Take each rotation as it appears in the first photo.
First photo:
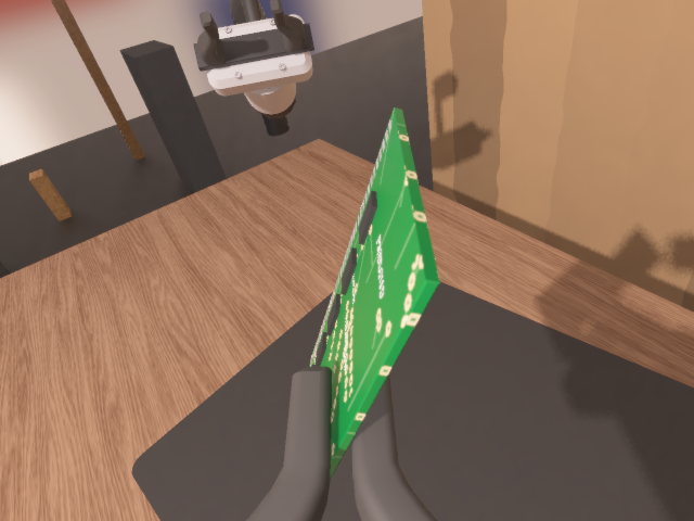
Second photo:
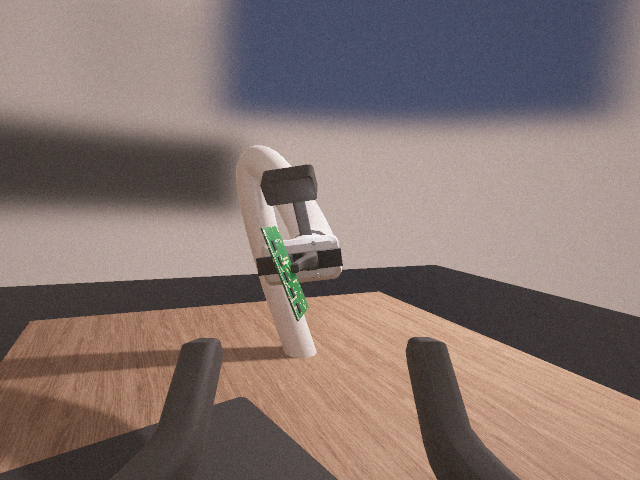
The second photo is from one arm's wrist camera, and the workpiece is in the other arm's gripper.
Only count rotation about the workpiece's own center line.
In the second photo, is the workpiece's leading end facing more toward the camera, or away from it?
toward
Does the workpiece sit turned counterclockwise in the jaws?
no
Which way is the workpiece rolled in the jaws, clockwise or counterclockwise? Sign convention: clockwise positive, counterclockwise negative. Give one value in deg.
13.8
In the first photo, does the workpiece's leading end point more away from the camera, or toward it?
away
